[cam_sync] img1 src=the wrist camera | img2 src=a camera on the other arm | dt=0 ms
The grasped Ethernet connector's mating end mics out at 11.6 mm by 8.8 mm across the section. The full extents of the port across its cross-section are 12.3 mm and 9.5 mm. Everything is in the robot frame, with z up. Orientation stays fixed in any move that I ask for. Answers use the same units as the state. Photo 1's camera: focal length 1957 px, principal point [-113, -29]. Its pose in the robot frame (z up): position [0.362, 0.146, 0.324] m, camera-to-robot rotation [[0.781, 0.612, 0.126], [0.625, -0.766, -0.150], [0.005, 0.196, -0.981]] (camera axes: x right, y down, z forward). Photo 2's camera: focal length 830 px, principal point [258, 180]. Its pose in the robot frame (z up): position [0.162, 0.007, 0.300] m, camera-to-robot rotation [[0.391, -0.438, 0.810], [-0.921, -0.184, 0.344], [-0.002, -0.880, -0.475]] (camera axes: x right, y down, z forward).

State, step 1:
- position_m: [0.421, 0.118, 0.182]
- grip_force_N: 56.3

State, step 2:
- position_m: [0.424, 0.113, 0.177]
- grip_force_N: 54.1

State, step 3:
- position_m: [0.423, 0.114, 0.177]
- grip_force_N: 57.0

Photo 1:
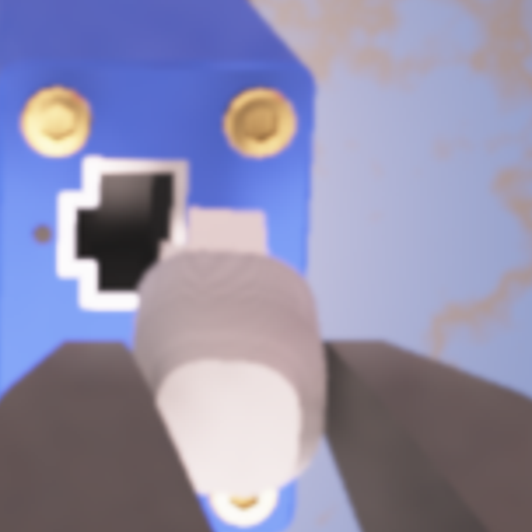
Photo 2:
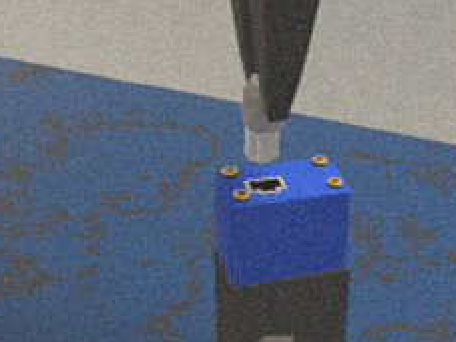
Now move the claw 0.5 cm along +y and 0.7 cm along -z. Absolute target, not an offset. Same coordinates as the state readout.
[0.423, 0.119, 0.170]
